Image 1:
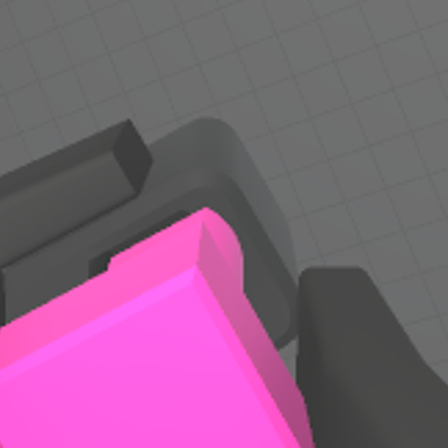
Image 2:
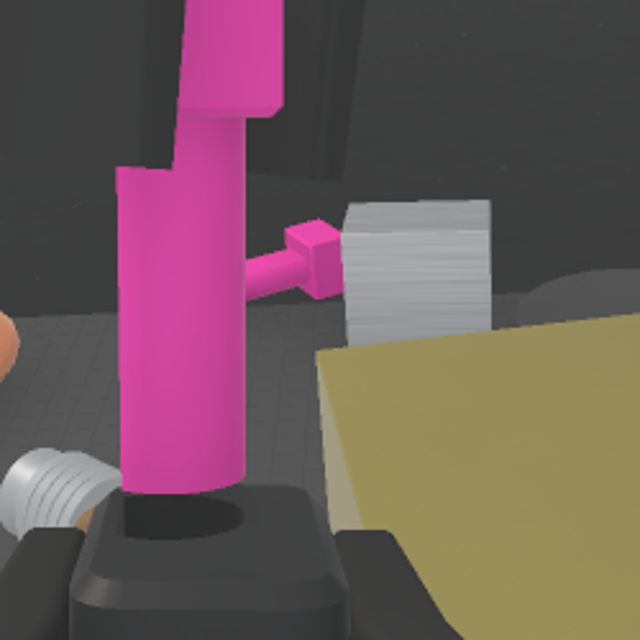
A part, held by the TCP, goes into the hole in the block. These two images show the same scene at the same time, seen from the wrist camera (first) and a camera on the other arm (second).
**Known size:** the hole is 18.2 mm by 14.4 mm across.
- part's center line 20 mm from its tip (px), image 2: (168,301)
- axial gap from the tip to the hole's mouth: 4.0 mm
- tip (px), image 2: (169,472)
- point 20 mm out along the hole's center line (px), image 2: (167,341)
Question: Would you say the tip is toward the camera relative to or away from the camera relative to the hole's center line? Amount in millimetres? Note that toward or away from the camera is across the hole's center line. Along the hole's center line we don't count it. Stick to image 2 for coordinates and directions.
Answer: 3.7 mm away
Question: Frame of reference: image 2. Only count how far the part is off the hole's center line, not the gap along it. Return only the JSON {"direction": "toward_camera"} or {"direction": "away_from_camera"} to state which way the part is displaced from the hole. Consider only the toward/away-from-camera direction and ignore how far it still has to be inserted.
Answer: {"direction": "away_from_camera"}
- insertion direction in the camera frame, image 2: [-0.01, 0.99, 0.11]
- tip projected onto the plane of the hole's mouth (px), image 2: (169,506)
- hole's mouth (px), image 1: (154,268)
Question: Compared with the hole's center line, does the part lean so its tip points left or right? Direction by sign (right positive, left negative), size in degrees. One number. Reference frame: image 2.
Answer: 1
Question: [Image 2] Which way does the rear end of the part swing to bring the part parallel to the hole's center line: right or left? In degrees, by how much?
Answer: 1° right
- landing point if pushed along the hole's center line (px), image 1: (178,256)
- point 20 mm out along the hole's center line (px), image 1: (146,315)
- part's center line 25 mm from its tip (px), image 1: (166,326)
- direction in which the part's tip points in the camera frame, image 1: [0.07, -0.09, 0.99]
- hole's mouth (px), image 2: (166,515)
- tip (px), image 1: (177,265)
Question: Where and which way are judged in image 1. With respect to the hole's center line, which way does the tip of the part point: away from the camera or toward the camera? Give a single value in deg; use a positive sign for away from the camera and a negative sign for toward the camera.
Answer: 0
